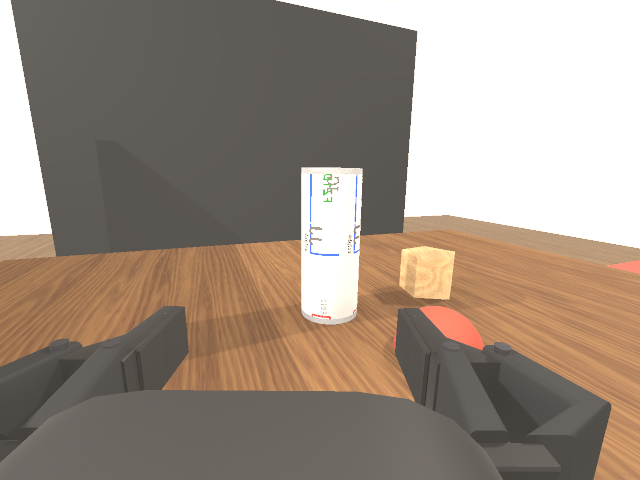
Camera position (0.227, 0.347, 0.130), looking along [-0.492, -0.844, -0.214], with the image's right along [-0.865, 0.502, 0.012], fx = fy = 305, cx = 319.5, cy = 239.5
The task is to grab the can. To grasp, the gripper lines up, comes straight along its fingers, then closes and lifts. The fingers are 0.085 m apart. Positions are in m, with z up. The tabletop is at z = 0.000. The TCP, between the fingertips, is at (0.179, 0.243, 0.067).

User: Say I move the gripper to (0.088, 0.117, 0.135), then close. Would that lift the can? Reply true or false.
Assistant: true

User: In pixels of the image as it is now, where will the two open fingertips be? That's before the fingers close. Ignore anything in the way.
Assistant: (276, 166) and (375, 168)

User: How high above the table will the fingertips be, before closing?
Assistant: 0.135 m

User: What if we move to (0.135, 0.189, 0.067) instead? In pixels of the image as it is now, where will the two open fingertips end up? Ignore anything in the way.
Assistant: (252, 274) and (387, 275)

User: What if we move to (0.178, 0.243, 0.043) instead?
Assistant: (194, 380) and (394, 381)
